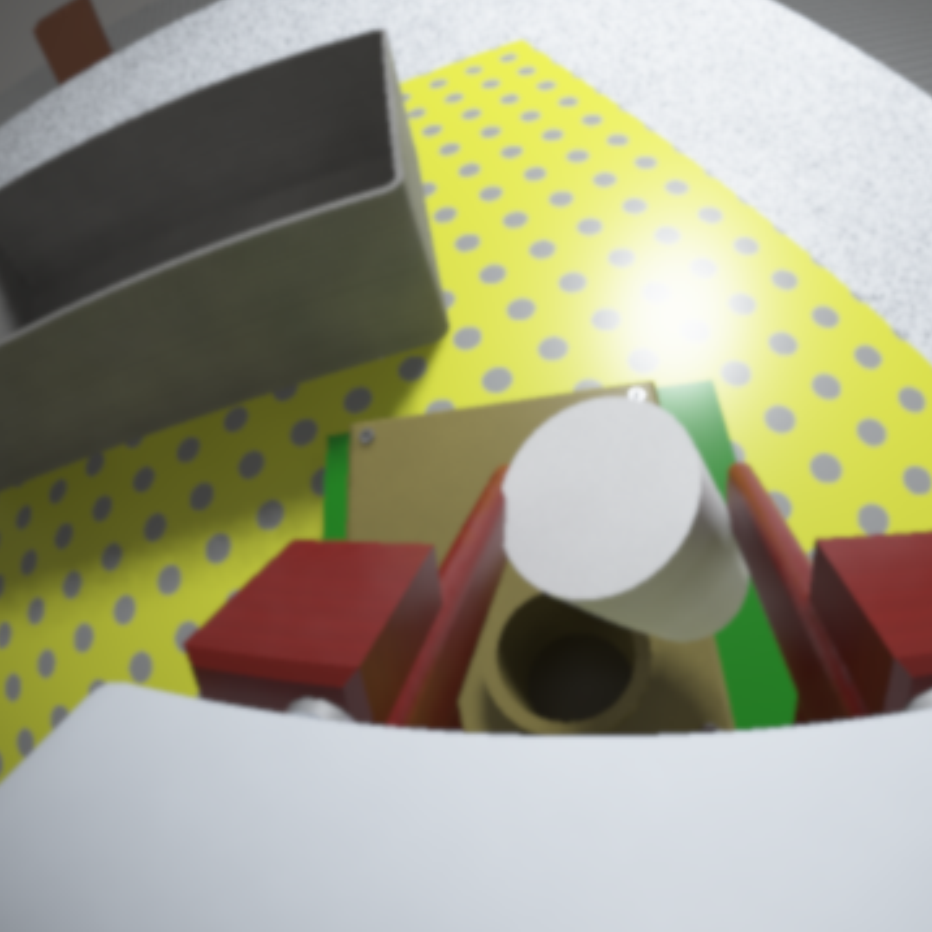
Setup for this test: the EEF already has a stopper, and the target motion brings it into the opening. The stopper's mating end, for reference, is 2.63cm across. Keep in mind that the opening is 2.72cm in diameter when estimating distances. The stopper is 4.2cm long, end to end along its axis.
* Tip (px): (686, 579)
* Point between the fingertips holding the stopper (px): (623, 496)
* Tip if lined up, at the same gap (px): (559, 642)
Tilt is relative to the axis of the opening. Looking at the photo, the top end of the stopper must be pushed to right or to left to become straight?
right
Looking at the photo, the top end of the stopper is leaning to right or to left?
left
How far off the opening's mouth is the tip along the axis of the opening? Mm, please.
Unclear from nearly end-on: probably 3 to 17 mm. A look from the side would help.
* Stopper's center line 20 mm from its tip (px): (650, 546)
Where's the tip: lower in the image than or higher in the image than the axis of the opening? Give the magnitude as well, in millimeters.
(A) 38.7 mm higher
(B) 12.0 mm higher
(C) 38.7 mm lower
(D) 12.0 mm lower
B
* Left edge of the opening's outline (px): (496, 651)
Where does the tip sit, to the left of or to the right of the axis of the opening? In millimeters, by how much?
22.5 mm right
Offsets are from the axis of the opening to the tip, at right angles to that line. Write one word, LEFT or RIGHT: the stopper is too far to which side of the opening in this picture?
RIGHT
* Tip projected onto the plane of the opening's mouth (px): (681, 596)
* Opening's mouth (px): (565, 654)
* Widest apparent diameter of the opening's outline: 140 px
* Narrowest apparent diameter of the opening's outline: 134 px
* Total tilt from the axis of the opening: 21 deg
